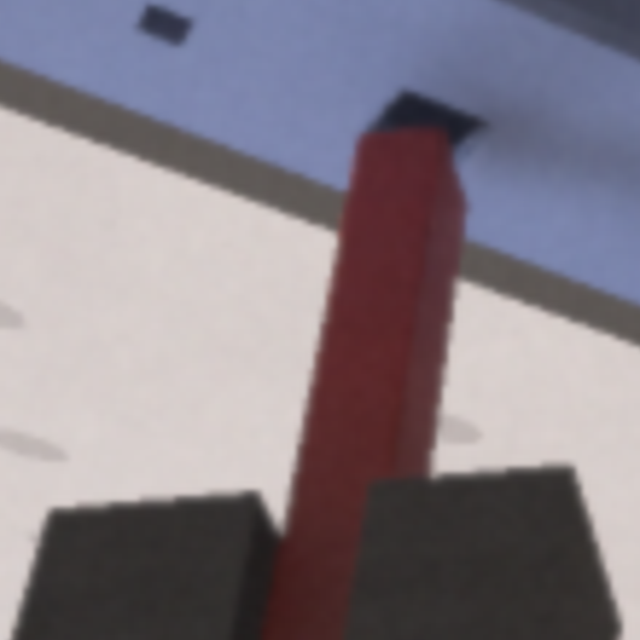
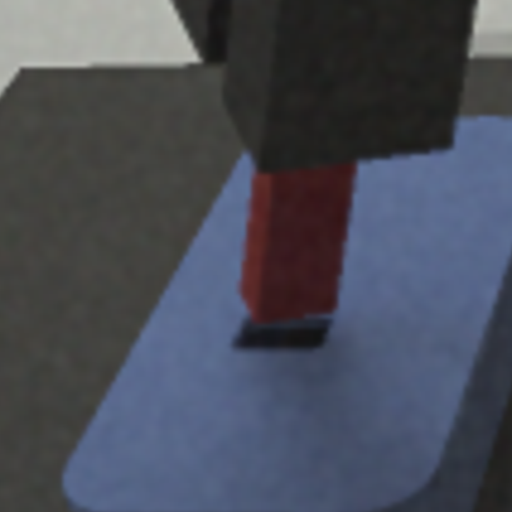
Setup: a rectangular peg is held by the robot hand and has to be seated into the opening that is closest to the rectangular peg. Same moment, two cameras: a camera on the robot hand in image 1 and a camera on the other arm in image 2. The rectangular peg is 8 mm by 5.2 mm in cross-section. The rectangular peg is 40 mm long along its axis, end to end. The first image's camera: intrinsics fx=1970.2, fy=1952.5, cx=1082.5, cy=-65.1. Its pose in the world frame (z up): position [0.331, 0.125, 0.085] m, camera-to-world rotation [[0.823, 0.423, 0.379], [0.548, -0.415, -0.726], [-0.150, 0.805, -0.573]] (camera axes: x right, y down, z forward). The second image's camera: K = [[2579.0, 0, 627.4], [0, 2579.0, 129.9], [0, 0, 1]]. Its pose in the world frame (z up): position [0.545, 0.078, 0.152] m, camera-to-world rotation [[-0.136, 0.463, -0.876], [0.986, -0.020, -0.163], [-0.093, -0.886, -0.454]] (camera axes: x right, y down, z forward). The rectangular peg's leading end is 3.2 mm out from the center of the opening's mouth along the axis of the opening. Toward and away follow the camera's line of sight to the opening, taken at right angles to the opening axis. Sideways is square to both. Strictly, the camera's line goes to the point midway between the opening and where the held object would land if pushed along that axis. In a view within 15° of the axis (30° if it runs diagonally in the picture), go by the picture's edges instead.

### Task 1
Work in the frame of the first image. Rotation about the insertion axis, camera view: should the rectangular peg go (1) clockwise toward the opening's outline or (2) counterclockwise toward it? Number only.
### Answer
1
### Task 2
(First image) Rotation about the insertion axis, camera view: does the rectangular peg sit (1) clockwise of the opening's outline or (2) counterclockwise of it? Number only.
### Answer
2
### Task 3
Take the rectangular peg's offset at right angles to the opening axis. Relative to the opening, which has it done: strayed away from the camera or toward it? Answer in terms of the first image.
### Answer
toward
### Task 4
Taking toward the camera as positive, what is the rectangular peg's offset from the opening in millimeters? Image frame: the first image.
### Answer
1.0 mm
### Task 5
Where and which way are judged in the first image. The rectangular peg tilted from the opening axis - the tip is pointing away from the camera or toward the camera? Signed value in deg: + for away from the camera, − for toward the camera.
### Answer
15.4
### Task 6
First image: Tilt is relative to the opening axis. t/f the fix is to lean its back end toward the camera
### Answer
false
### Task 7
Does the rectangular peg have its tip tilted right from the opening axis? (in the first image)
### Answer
no
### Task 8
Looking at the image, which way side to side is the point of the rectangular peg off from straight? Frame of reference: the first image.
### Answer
Left
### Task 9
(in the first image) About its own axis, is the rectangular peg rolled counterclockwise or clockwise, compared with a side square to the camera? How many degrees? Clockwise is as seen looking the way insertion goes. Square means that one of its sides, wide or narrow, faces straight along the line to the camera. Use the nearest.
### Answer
17.3 deg counterclockwise
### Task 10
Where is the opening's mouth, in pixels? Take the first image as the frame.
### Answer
(427, 131)
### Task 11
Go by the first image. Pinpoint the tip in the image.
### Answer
(414, 169)
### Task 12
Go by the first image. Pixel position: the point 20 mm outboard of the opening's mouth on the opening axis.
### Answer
(307, 430)
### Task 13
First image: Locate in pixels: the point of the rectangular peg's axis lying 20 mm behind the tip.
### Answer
(367, 455)
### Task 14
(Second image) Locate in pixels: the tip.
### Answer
(287, 301)
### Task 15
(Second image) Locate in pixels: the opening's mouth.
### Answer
(282, 331)
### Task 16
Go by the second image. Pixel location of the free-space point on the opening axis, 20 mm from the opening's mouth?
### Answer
(248, 140)
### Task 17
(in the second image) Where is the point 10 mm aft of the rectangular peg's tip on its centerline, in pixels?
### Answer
(298, 217)
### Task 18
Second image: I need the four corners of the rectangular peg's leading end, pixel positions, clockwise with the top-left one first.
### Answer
(237, 289), (319, 277), (338, 313), (254, 326)
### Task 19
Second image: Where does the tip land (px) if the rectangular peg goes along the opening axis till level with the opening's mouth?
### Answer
(292, 331)
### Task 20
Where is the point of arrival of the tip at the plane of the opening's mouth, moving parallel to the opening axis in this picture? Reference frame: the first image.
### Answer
(431, 125)
